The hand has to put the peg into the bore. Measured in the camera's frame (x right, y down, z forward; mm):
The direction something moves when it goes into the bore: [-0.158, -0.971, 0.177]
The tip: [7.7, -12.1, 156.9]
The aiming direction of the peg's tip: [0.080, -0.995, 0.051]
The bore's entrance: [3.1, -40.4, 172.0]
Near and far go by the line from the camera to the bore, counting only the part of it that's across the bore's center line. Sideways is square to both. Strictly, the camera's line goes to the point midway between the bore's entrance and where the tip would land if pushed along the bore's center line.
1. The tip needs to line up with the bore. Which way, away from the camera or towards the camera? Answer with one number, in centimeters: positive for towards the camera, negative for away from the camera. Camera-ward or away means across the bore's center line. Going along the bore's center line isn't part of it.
-0.97
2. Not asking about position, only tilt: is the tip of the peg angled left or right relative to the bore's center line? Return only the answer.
Right
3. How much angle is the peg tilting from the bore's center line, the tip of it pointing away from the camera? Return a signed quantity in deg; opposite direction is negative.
-6
